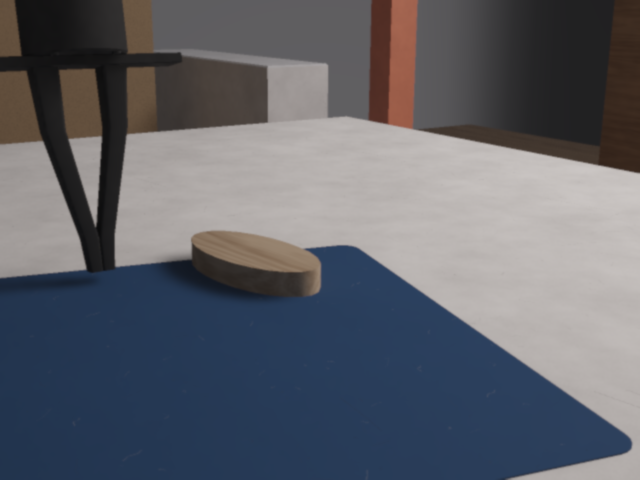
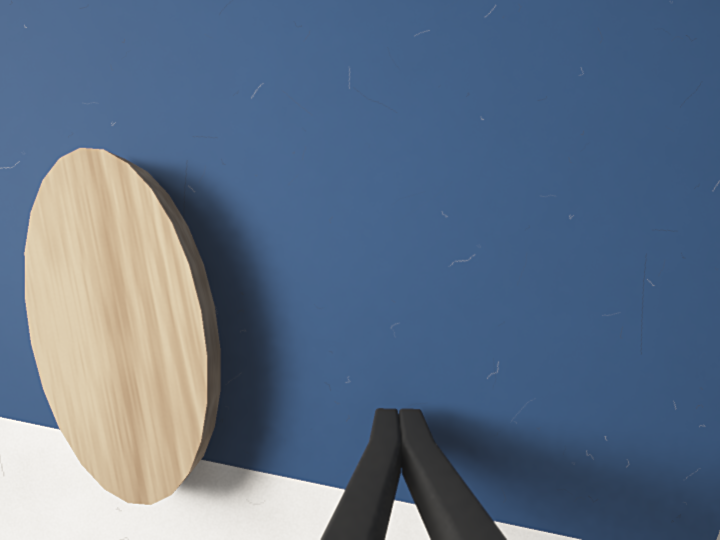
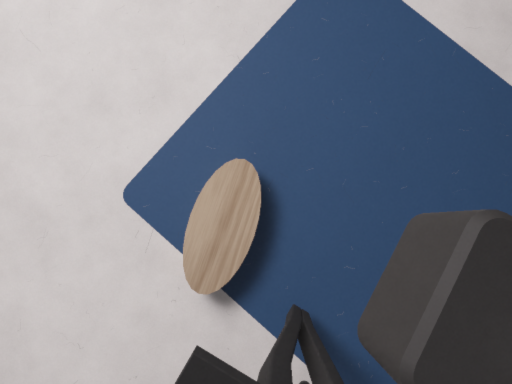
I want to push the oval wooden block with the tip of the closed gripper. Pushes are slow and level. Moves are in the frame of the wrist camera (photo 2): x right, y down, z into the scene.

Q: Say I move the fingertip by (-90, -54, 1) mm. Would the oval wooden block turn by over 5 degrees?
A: Yes

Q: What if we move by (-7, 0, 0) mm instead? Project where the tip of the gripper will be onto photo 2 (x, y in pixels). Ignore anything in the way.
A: (375, 425)

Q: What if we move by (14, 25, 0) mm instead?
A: (442, 505)

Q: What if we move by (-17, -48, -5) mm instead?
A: (344, 270)

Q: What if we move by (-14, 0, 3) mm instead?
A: (353, 422)

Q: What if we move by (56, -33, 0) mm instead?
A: (579, 319)

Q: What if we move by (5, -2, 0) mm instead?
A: (415, 418)
